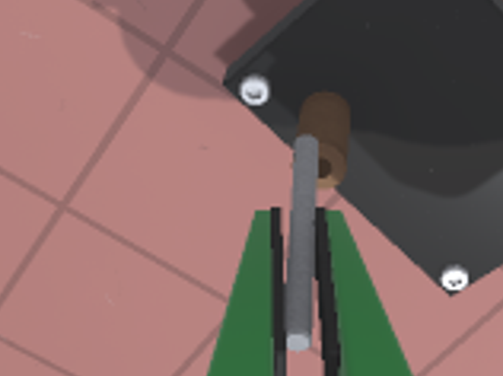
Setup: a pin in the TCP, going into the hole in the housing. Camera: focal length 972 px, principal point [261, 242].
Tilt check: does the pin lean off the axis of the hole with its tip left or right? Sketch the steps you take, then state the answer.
Tip at [306, 143]
50 mm back along its center line: [298, 314]
If it were straight, that would be at [283, 306]
The difference has a component of 15.9 px right
At about 6.3 px/mm, that's 15.9 / 6.3 = 2.5 mm
Its rear end leans asin(2.5 / 50) = 3° that way, so its tip points left
Answer: left
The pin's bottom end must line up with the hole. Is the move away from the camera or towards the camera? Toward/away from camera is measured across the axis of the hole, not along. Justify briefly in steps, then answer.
Tip at [306, 143], hole at [319, 168]
Gap along the axis ≈ 4.0 mm
Pushed straight in, it lands at [308, 133]
Its miss has a component of 33.5 px towards the camera
Scale that way ≈ 4.18 px/mm
Offset = 33.5 / 4.18 = 8.0 mm
Answer: away
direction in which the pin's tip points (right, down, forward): [0.06, -0.62, 0.78]
